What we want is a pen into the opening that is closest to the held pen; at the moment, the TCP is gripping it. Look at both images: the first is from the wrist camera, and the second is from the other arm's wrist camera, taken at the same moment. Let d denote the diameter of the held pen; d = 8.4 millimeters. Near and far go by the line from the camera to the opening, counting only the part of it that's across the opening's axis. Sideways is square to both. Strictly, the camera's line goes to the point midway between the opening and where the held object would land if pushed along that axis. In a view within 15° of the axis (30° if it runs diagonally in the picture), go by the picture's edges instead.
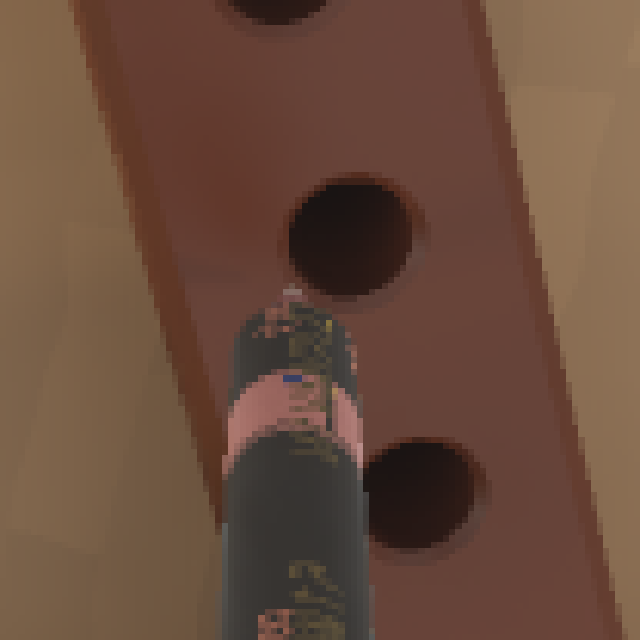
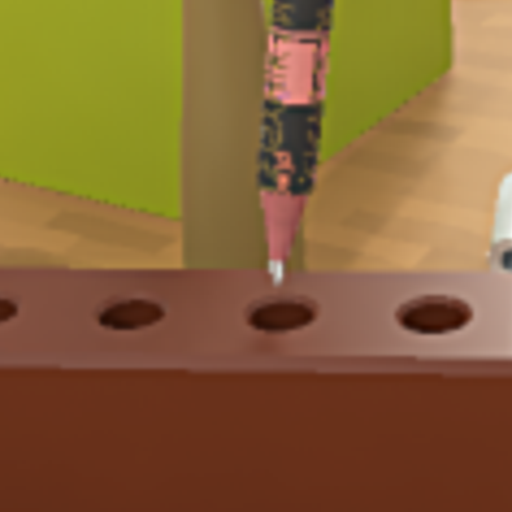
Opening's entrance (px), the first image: [353, 244]
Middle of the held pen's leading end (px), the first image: [292, 291]
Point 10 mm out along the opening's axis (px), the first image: [380, 300]
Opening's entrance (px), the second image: [281, 312]
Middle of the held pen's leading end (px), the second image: [276, 282]
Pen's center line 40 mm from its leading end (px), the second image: [302, 13]
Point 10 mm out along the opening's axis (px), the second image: [276, 250]
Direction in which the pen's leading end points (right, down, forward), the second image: [-0.10, 0.95, 0.31]
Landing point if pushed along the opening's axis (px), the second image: [277, 294]
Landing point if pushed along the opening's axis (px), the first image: [287, 281]
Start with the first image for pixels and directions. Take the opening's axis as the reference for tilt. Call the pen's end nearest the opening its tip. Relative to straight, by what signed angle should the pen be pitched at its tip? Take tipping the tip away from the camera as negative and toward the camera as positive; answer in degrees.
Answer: +9°
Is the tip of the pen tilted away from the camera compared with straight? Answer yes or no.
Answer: yes
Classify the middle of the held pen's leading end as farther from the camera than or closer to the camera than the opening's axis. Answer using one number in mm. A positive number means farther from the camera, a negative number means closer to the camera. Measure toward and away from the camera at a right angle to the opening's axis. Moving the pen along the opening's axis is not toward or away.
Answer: 0
